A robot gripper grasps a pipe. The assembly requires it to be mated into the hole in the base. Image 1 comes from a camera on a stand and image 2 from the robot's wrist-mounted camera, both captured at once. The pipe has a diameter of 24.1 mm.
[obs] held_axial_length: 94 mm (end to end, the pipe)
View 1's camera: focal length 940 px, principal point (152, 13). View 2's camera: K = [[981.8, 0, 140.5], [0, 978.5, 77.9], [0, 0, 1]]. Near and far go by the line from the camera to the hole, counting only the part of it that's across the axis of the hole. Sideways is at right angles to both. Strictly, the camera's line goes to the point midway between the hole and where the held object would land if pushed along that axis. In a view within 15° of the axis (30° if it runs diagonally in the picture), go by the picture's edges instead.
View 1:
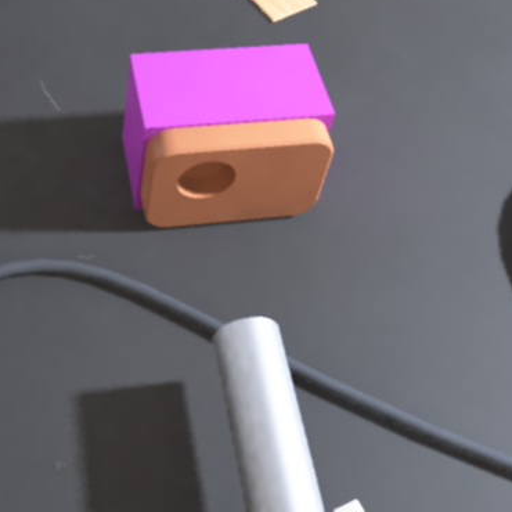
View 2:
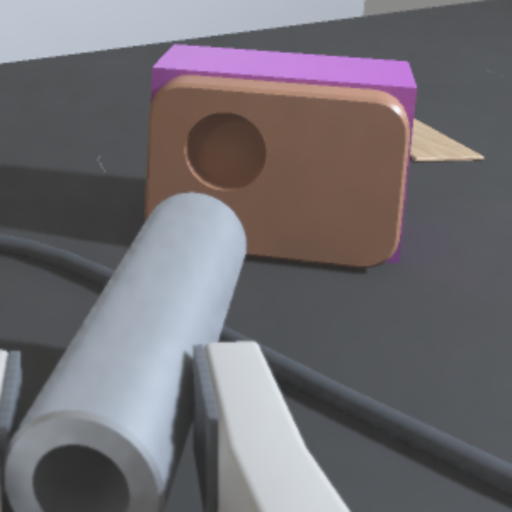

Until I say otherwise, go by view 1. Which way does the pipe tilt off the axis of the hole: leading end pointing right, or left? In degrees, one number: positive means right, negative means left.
+1
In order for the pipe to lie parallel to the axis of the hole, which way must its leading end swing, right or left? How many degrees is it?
Left, 1 degree
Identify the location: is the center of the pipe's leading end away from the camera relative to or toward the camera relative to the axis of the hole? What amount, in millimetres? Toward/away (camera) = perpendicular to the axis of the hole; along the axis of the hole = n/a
Away, 2.5 mm
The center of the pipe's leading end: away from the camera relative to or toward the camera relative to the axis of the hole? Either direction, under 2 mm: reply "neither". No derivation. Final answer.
Away
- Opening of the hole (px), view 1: (206, 180)
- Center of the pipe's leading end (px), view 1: (245, 334)
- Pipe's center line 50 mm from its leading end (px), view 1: (277, 479)
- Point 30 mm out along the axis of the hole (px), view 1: (222, 243)
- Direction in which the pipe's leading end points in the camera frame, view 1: [-0.14, -0.69, 0.71]
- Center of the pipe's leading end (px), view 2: (194, 241)
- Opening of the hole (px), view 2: (225, 151)
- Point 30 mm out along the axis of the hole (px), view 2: (212, 182)
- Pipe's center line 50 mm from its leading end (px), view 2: (147, 343)
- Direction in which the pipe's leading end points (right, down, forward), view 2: [0.22, -0.22, 0.95]
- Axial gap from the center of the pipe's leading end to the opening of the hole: 66.8 mm
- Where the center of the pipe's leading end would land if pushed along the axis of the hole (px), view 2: (227, 159)
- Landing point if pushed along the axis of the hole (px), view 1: (207, 183)
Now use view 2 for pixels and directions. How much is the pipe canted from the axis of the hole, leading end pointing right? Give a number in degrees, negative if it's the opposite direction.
+1
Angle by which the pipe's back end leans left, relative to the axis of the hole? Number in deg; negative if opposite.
+1
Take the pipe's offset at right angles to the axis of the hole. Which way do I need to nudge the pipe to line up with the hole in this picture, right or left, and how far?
Left, 1.5 mm
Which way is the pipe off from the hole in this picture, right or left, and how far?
Right, 1.5 mm
